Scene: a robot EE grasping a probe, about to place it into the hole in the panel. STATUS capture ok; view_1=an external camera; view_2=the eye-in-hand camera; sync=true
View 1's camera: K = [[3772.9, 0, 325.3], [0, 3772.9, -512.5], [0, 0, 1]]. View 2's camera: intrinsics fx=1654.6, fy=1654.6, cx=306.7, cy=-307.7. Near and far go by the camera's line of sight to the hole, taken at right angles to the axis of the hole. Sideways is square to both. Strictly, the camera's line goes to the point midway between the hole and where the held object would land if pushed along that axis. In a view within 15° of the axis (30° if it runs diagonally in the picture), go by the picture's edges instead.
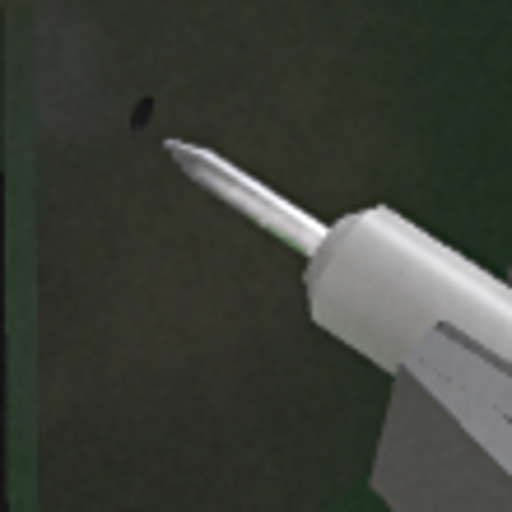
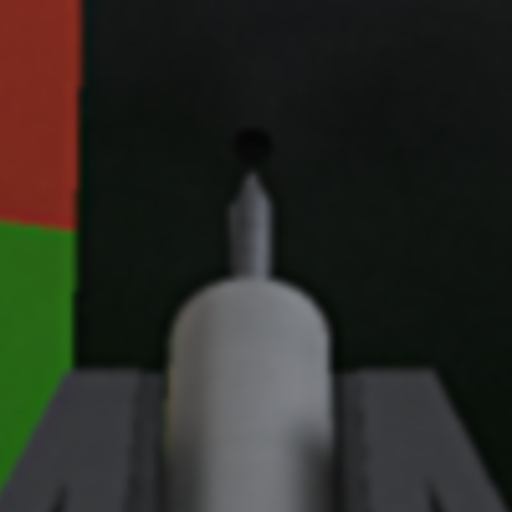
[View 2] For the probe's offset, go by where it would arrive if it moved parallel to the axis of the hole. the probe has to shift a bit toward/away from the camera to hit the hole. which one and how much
toward, 1.5 mm

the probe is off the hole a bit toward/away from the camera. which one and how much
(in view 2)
away, 1.5 mm

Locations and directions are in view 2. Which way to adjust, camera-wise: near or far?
Near.

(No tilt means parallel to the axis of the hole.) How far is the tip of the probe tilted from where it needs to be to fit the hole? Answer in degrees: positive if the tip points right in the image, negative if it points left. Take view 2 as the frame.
-2.6°

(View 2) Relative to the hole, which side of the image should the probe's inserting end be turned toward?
Right

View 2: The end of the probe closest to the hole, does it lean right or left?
It leans left.

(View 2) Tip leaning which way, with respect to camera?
Toward the camera.
